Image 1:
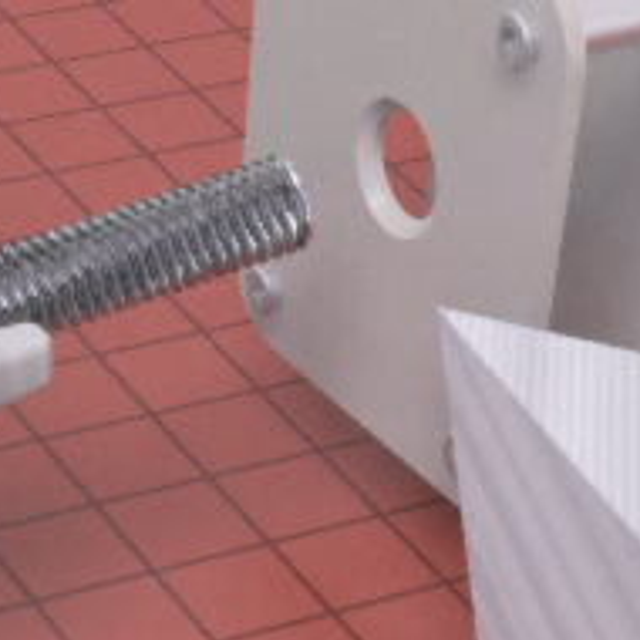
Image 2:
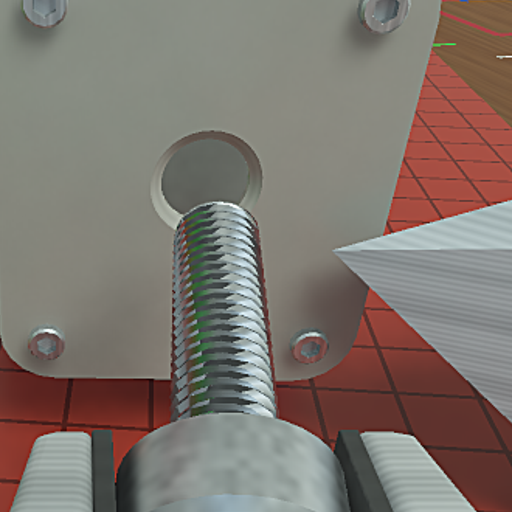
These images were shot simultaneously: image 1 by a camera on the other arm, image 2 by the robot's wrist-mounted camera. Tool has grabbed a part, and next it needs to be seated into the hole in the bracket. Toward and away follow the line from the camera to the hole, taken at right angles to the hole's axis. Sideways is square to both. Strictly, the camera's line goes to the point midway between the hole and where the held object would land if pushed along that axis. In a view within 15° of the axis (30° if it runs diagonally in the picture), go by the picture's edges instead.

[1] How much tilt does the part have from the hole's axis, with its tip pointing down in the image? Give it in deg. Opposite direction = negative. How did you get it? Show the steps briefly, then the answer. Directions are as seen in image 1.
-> Tip at (291, 201)
20 mm back along its center line: (68, 277)
If it were straight, that would be at (78, 255)
The difference has a component of 19.1 px down in the image
At about 13.09 px/mm, that's 19.1 / 13.09 = 1.5 mm
Its back end leans asin(1.5 / 20) = 4° that way, so its tip points up in the image
Answer: -4
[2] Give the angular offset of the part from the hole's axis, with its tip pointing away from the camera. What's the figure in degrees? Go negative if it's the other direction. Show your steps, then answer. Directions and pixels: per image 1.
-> If it were straight, the part would be seen about 59° from end-on
It's seen about 68° from end-on
Its back end leans 68 - 59 = 9° farther from the camera, so its tip points closer to the camera
Answer: -9
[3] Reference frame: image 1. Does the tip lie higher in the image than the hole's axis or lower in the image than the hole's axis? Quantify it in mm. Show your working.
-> Tip at (291, 201), hole at (395, 169)
Gap along the axis ≈ 10.0 mm
Pushed straight in, it lands at (392, 175)
Its miss has a component of 5.2 px down in the image
Scale that way ≈ 12.52 px/mm
Offset = 5.2 / 12.52 = 0.4 mm
Answer: Lower, 0.4 mm
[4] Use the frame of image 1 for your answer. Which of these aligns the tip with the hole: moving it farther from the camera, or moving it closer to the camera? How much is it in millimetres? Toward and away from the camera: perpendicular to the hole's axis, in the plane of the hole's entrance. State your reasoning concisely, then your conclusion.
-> Image 1: tip at (291, 201), hole at (395, 169)
Image 2: tip at (216, 235), hole at (206, 185)
Let g be the gap along the axis, d the offset away from image 1's camera, and s the offset downward in image 1
s ≈ 0.4 mm
In image 1 it looks 8.7 mm out along the axis: 0.84 g + 0.54 d = 8.7
In image 2 it looks -0.5 mm across the axis (right is positive): -0.98 d + 0.18 s = -0.5
Solving: g = 10.0 mm, d = 0.6 mm
Answer: Closer, 0.6 mm
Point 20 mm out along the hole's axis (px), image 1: (189, 221)
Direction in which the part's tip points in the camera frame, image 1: [0.89, -0.37, 0.28]
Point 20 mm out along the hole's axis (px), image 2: (236, 282)
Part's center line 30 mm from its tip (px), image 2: (227, 491)
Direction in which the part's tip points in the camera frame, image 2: [0.09, -0.70, 0.71]
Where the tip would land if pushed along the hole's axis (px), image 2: (202, 191)
